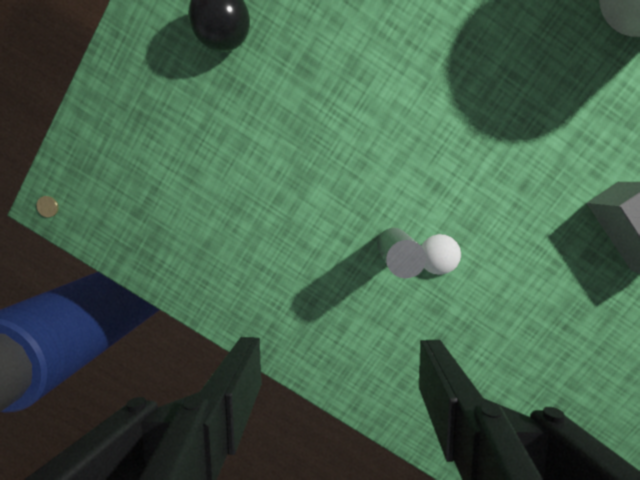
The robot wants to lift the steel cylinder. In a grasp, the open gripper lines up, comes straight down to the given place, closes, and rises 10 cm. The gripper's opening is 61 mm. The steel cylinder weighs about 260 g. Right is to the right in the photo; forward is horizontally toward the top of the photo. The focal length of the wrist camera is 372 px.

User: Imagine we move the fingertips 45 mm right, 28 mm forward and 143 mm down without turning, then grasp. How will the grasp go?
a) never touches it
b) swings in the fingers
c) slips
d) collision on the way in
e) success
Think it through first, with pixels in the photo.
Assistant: Open fingertips: [359, 235] and [441, 235]
Their height above the table: 29 mm
Way in: clear.
The fingers overlap it by 32 mm from their tips.
Width at the pads: 25 mm
Once gripped, the pads press on it about 5° from head-on.
Weight: about 260 g
Center of mass: [398, 250], 8 mm horizontally from the middle of where it's gripped
The pads can hold that.
Answer: e
